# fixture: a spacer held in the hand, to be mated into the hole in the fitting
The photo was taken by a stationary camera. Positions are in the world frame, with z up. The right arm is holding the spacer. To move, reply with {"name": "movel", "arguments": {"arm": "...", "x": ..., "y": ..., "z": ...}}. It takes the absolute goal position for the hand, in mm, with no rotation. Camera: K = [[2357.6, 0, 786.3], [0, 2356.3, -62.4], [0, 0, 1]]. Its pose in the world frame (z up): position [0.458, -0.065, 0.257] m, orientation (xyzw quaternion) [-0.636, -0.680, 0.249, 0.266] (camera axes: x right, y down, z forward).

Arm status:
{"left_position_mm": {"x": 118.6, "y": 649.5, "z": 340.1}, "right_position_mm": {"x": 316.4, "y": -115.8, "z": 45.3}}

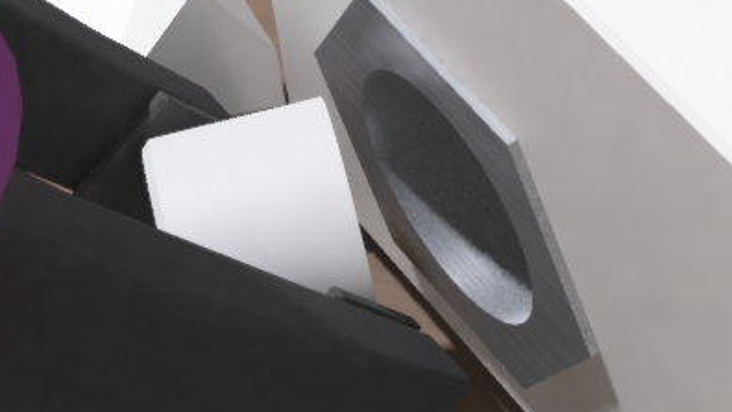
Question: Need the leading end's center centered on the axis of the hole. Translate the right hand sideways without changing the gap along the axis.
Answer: {"name": "movel", "arguments": {"arm": "right", "x": 321.2, "y": -111.3, "z": 51.0}}
